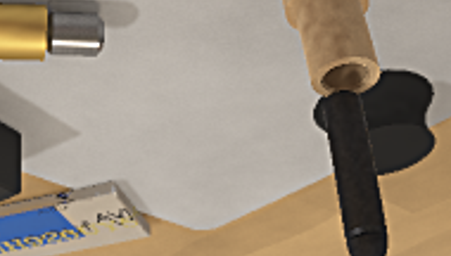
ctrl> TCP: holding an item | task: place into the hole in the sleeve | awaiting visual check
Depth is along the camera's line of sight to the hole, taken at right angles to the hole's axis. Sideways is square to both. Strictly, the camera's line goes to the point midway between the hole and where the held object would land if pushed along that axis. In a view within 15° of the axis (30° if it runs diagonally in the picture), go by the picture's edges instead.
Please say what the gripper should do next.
Shift the item 2.0 mm to the right and 5.0 mm toward the viewer. Then slide it straight in.
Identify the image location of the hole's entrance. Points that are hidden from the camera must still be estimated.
(346, 78)
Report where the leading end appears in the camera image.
(340, 98)
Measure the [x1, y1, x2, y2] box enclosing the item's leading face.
[325, 90, 356, 107]
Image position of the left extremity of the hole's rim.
(324, 83)
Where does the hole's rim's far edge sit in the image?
(348, 89)
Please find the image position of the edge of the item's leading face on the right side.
(356, 95)
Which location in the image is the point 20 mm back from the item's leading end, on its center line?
(357, 187)
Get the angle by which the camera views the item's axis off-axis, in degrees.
59.0
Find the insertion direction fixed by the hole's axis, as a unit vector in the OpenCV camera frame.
[-0.05, -0.90, 0.44]
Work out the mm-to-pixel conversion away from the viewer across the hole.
2.7
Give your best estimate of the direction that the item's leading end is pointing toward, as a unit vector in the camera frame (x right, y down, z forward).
[-0.03, -0.90, 0.43]
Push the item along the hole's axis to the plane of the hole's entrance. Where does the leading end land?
(339, 93)
